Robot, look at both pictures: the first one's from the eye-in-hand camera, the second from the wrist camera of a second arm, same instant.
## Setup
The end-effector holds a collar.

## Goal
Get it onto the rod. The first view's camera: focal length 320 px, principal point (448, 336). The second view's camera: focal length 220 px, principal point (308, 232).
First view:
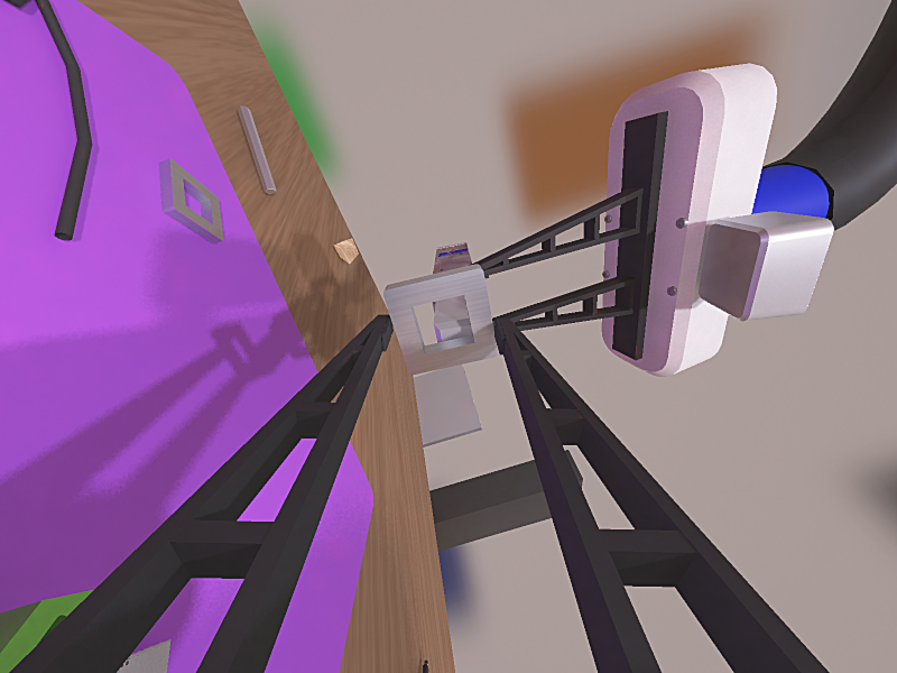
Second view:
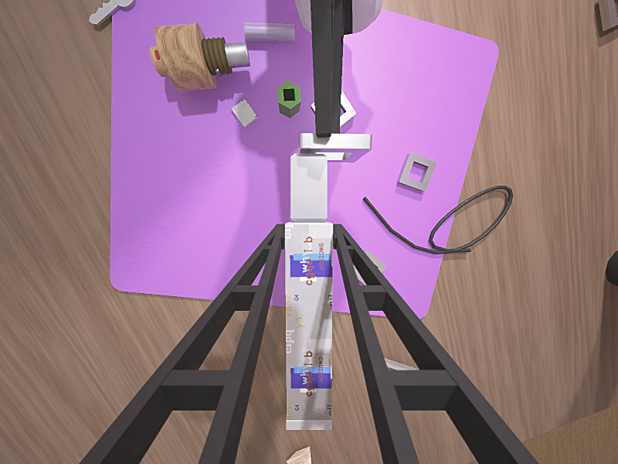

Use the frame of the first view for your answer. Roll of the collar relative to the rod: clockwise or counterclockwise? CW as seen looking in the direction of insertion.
Counterclockwise
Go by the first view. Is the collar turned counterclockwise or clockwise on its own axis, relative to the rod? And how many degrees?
3 deg counterclockwise
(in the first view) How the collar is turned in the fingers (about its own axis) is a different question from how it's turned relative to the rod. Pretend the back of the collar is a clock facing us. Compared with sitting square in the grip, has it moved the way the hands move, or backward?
It has moved backward, 15°.
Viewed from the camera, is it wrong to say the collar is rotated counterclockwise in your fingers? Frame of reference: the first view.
No
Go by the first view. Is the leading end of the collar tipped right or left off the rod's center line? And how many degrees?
3 deg left
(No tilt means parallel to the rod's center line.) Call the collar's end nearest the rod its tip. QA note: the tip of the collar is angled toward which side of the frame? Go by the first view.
Left
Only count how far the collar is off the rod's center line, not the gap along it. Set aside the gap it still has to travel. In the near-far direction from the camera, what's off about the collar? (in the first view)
It's too near the camera.
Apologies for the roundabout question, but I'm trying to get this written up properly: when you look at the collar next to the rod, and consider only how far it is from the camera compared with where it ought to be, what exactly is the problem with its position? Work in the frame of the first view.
It's too close to the camera
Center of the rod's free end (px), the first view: (459, 342)
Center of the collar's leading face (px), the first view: (442, 318)
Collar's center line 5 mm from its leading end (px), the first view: (443, 323)
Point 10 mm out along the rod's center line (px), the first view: (460, 356)
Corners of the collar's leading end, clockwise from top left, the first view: (384, 285), (480, 262), (495, 347), (410, 366)
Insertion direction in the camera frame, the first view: [0.00, -0.44, 0.90]
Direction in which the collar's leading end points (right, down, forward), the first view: [-0.05, -0.43, 0.90]
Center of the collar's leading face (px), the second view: (331, 156)
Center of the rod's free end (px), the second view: (309, 156)
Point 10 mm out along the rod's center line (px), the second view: (309, 136)
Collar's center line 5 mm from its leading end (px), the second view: (331, 146)
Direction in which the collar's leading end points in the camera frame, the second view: [0.00, 0.99, 0.13]
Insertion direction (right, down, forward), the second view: [0.00, 1.00, 0.08]
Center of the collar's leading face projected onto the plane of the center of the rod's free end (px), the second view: (331, 159)
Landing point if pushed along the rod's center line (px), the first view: (443, 316)
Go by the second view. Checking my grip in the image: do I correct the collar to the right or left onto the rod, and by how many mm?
Left, 11 mm
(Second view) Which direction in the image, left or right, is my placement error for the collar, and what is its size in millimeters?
Right, 11 mm
